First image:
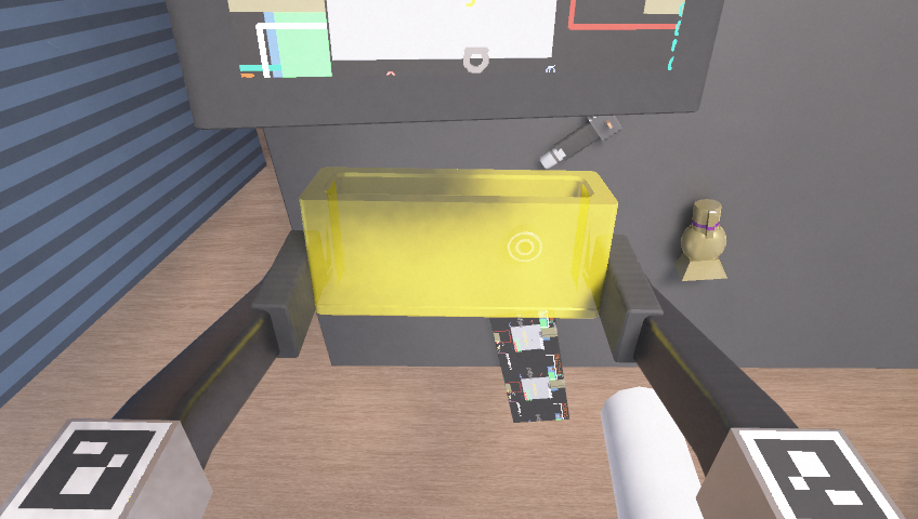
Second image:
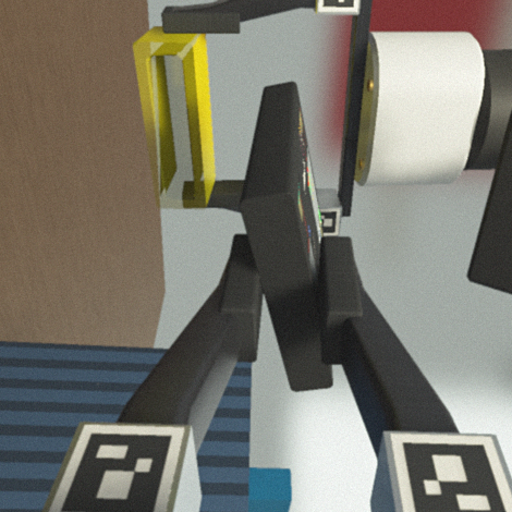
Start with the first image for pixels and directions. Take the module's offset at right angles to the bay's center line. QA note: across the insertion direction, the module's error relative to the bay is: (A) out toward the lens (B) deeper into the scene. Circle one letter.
A
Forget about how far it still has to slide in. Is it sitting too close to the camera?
Yes
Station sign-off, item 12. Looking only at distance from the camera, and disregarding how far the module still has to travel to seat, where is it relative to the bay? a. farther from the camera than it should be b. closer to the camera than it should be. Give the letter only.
b
